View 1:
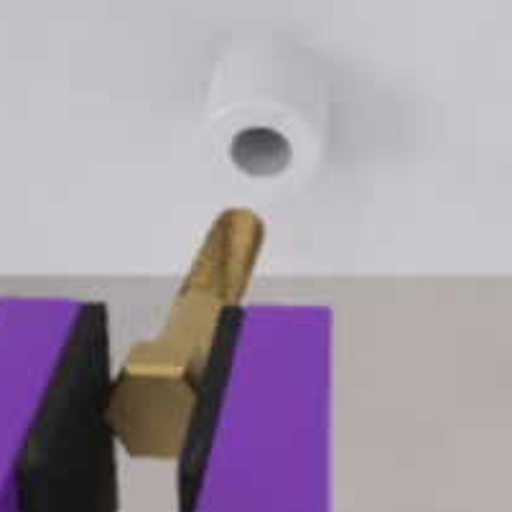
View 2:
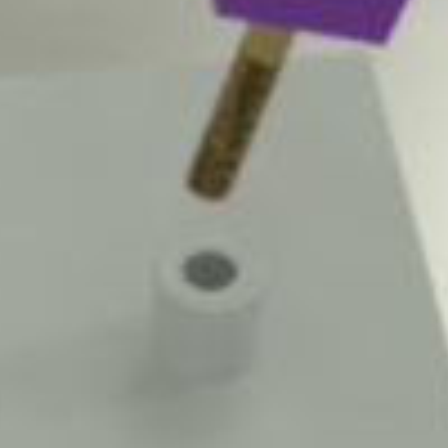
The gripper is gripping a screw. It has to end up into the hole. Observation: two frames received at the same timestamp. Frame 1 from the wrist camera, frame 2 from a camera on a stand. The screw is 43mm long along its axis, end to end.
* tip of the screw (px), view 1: (239, 231)
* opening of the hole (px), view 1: (261, 152)
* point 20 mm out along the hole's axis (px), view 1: (244, 266)
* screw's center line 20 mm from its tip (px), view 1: (205, 308)
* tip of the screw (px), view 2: (206, 187)
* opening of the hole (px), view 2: (209, 270)
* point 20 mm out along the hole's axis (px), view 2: (214, 154)
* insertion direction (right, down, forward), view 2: [0.03, 0.77, 0.63]
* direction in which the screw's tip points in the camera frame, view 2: [-0.26, 0.79, 0.56]
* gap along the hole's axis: 13 mm
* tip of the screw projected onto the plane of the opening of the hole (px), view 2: (203, 264)
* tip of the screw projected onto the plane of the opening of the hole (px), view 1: (250, 156)
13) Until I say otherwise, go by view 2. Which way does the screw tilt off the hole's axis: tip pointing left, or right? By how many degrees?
16° left
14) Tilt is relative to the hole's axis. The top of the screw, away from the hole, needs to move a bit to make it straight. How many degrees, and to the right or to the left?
16° to the left
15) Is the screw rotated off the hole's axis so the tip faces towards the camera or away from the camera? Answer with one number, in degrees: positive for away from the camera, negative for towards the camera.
-6
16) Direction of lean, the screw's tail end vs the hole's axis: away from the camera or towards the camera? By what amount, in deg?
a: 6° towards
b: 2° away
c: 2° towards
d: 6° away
d
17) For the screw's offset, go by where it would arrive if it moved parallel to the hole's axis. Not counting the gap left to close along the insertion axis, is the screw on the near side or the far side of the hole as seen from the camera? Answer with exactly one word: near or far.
far
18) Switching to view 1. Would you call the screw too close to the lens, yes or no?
No
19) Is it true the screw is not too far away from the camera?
No
